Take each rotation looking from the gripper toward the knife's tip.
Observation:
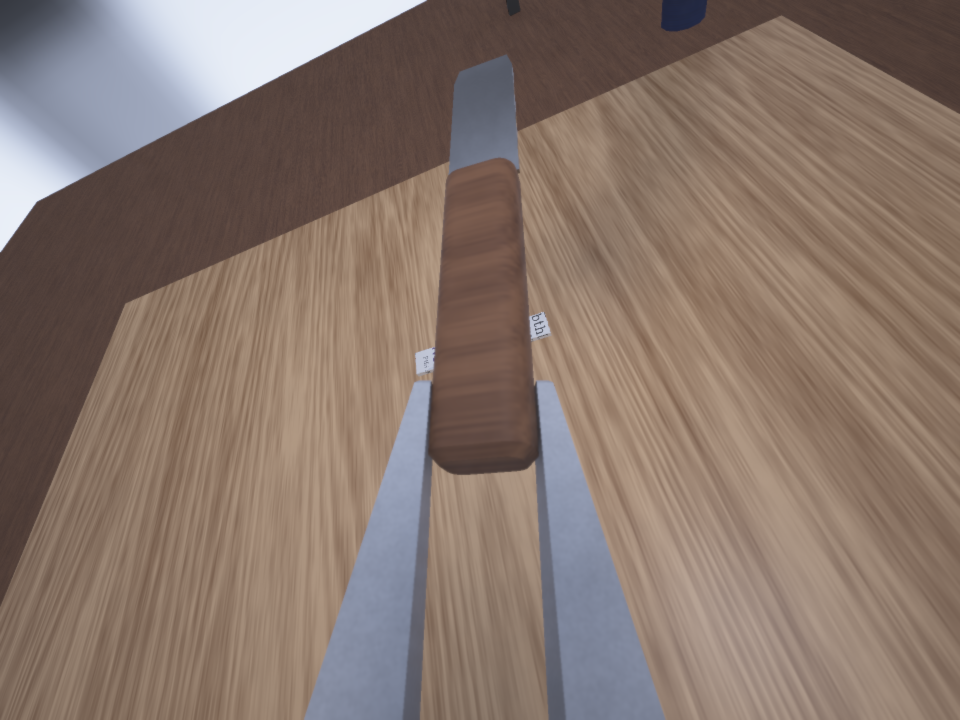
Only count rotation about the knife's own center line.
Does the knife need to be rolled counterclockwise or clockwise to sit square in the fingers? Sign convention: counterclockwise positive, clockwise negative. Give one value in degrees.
-17

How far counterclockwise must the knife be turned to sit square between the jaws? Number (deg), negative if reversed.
-17

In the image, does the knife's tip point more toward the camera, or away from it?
Away
